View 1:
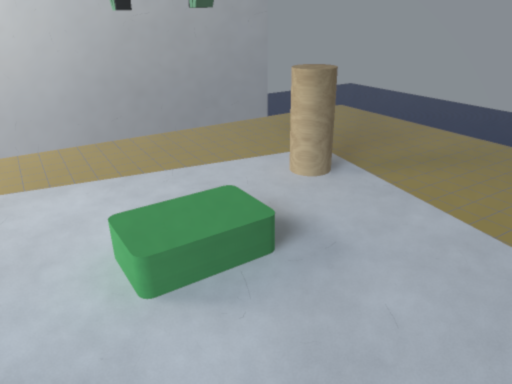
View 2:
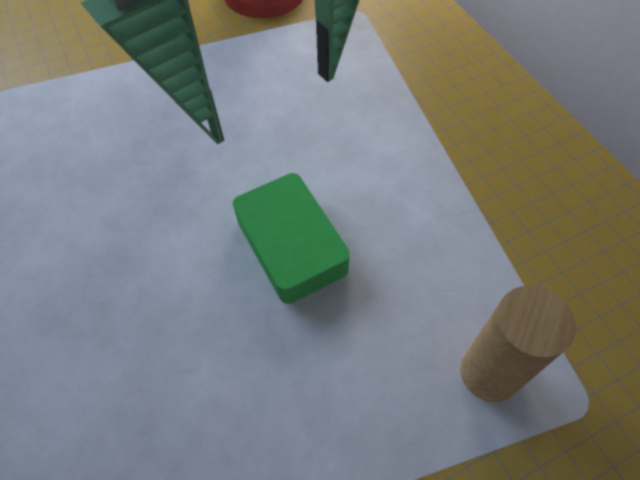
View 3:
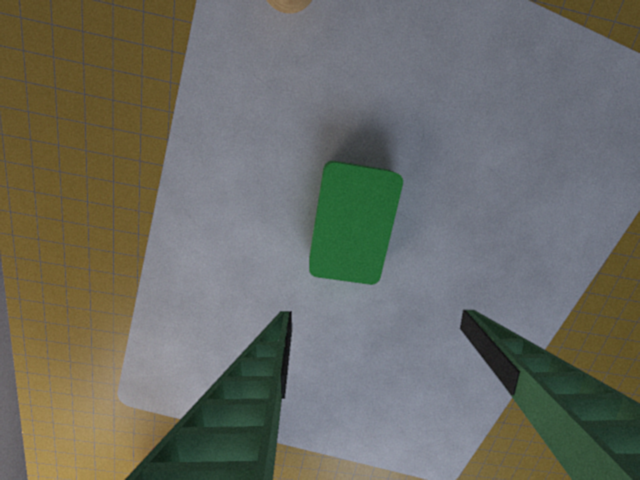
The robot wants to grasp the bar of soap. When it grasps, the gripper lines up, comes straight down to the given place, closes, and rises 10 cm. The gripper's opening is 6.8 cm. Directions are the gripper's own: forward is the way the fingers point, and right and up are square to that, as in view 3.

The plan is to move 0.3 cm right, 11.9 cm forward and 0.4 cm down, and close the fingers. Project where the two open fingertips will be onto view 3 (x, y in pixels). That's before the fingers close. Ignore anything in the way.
(306, 238) and (394, 238)

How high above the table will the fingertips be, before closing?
1.7 cm

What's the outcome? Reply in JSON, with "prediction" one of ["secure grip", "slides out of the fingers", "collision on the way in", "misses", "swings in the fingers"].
{"prediction": "secure grip"}
